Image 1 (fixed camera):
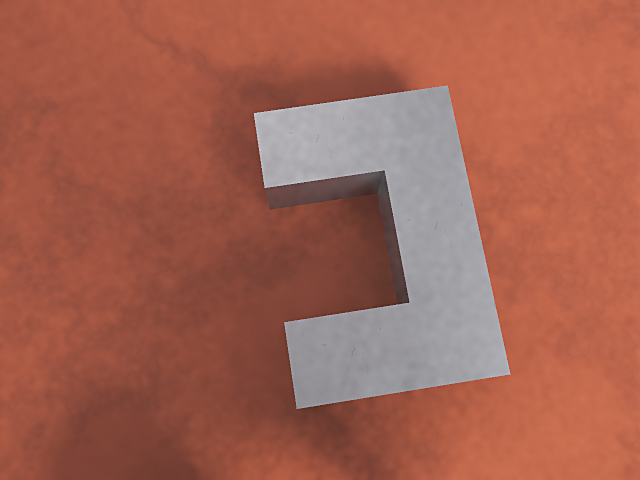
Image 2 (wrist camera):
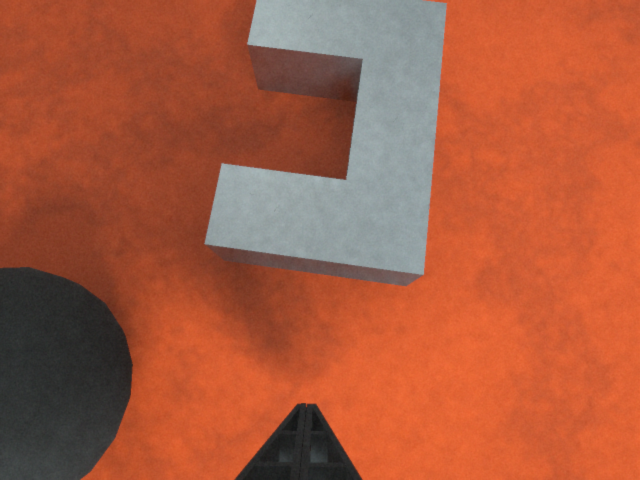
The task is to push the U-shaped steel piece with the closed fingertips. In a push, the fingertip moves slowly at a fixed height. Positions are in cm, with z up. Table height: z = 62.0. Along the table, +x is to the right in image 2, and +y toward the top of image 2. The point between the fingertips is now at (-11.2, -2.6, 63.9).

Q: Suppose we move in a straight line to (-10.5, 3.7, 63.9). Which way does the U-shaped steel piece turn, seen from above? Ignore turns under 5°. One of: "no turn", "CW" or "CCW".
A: no turn

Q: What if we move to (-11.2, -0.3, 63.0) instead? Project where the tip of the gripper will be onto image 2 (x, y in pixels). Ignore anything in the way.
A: (307, 345)

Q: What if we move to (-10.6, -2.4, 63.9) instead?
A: (326, 411)

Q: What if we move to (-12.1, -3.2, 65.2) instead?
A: (274, 447)

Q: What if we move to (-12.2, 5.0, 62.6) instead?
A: (283, 207)
